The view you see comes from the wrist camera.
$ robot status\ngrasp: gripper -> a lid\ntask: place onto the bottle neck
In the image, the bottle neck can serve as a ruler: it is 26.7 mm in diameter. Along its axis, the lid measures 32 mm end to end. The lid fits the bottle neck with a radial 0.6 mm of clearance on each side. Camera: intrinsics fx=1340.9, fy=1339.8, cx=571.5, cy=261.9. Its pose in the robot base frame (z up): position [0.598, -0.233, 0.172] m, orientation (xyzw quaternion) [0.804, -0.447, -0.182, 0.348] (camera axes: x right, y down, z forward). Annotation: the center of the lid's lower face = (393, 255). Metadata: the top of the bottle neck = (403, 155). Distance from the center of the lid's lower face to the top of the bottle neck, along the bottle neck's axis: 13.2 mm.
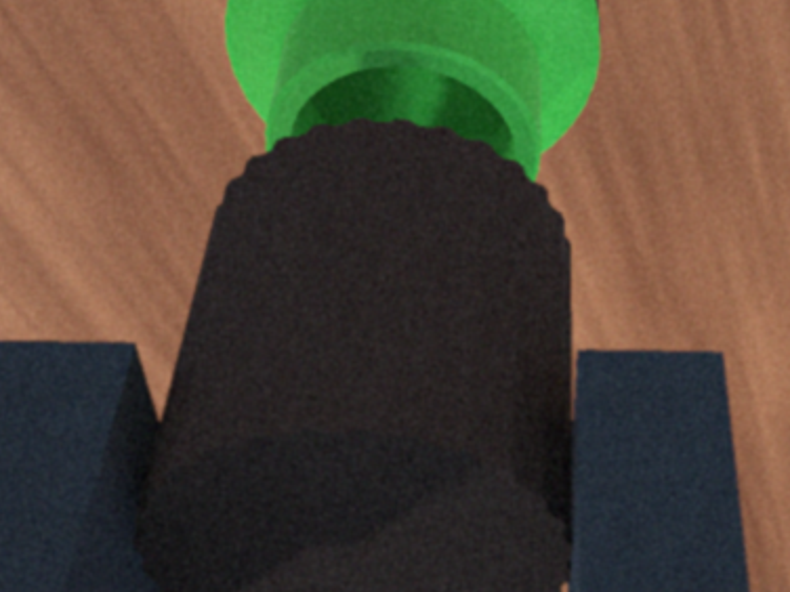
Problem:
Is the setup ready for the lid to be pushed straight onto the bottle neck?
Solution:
Yes. It's lined up and straight, so slide it straight on.
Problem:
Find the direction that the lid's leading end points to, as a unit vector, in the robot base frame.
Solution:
[0.00, -0.02, -1.00]
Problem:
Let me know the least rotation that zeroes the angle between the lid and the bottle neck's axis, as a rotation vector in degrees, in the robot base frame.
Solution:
[1, 0, 0]
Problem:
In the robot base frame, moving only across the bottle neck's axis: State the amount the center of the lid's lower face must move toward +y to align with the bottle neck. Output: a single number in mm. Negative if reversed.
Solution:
0.2
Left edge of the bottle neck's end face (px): (270, 140)
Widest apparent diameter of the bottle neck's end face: 265 px
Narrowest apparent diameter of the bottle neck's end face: 196 px
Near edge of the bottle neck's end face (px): (414, 51)
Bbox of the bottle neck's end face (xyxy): [270, 50, 534, 247]
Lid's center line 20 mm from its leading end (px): (372, 432)
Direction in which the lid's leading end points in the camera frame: [-0.01, -0.71, 0.70]
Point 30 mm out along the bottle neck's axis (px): (378, 400)
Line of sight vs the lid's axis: 46°
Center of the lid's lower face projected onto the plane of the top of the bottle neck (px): (403, 158)
